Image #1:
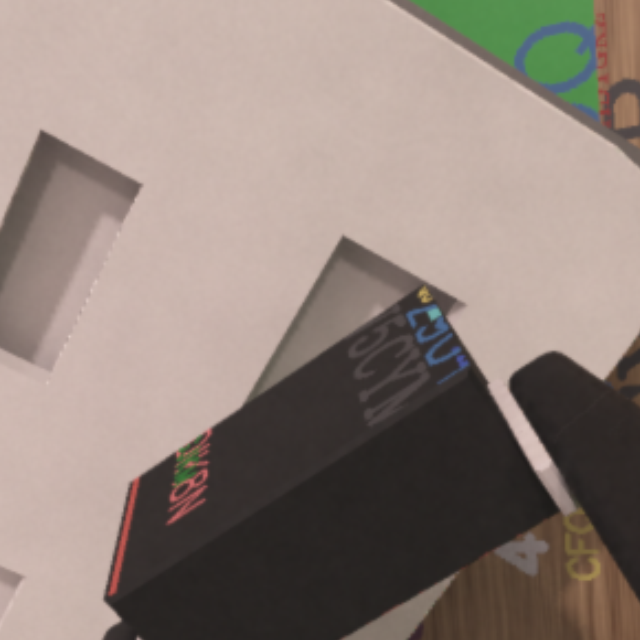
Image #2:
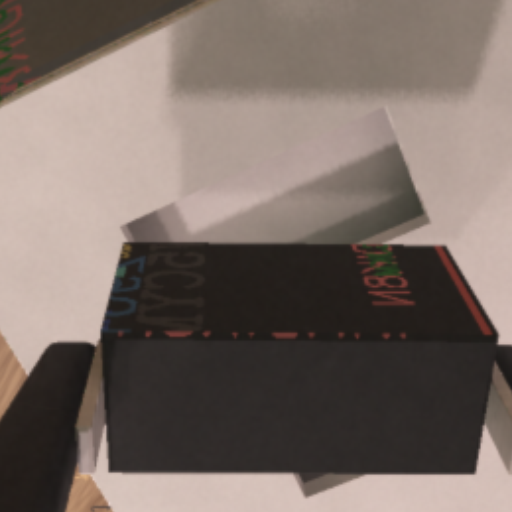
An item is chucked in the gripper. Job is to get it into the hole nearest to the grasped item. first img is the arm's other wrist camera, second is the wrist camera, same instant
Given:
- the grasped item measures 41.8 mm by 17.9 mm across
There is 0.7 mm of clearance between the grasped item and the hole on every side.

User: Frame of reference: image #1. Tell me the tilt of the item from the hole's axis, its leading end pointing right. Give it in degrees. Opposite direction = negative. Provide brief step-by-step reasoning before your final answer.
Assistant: Leading end at [313, 442]
20 mm back along its center line: [324, 523]
If it were straight, that would be at [328, 528]
The difference has a component of 2.5 px left
At about 9.77 px/mm, that's 2.5 / 9.77 = 0.3 mm
Its back end leans asin(0.3 / 20) = 1° that way, so its leading end points right
Answer: 1
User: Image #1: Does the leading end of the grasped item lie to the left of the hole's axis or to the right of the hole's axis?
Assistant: Left
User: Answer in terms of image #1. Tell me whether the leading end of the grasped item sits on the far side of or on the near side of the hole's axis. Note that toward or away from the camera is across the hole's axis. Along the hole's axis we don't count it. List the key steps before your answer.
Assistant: Image #1: leading end at [313, 442], hole at [321, 405]
Image #2: leading end at [282, 304], hole at [275, 224]
Let g be the gap along the axis, d the offset away from image #1's camera, and s the offset to the right in image #1
s ≈ -1.9 mm
In image #1 it looks 4.1 mm out along the axis: 0.42 g + 0.91 d + 0.01 s = 4.1
In image #2 it looks 10.6 mm out along the axis: 0.31 g - 0.76 d - 0.57 s = 10.6
Solving: g = 19.6 mm, d = -4.5 mm
Answer: Near side
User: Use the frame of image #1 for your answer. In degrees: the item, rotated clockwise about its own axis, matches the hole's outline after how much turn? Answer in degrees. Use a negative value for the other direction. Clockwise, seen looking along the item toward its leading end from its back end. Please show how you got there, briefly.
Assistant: Across its leading end, its midline runs from [179, 529] to [459, 347]
Matched to the hole, that would run from [233, 570] to [404, 297]
So it's rolled about 25° clockwise
Answer: -25
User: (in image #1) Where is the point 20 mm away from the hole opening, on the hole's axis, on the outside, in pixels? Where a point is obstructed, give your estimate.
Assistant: [335, 472]
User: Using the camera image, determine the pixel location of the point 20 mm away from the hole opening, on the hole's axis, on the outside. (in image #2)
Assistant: [284, 271]
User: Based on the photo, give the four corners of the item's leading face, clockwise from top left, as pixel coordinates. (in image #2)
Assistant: [128, 244], [439, 247], [424, 359], [133, 357]
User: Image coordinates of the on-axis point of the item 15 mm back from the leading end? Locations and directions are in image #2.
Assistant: [289, 356]
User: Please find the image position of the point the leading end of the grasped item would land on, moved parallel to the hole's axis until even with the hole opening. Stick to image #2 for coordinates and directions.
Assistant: [274, 254]
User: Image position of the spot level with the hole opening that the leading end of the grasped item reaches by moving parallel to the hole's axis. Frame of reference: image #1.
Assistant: [302, 379]
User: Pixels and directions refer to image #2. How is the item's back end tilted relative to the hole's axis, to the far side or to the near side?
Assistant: Far side
